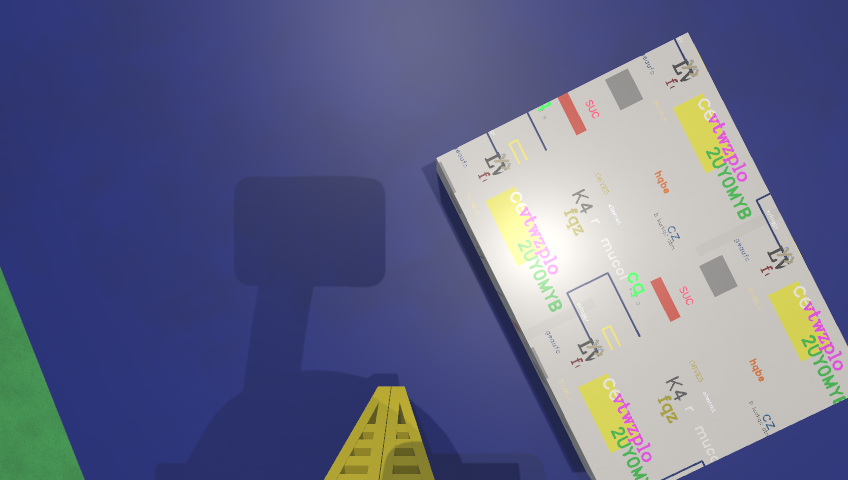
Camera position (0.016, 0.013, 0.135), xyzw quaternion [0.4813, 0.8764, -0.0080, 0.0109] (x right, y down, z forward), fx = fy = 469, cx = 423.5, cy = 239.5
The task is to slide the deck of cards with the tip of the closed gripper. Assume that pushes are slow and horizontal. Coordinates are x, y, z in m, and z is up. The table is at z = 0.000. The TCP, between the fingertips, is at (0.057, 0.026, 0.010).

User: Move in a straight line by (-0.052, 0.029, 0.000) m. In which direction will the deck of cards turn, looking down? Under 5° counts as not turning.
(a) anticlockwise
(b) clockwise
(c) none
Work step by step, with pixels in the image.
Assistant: The push goes from (392, 399) to (589, 293).
In the image, it goes mostly right.
The center of mass is at (633, 269).
The push's line passes through the center of mass.
Pushing right, through the center of mass, slides it with almost no turn.
Answer: c

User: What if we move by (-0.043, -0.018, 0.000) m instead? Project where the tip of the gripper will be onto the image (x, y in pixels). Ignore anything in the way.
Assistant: (423, 226)

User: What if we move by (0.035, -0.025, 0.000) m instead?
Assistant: (244, 458)

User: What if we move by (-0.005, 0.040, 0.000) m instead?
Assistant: (528, 465)
